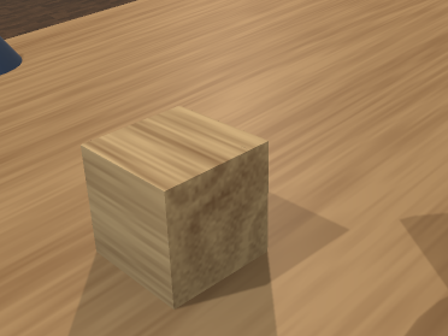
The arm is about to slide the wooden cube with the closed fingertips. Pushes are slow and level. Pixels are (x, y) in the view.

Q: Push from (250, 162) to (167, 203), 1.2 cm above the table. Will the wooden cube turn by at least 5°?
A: Yes
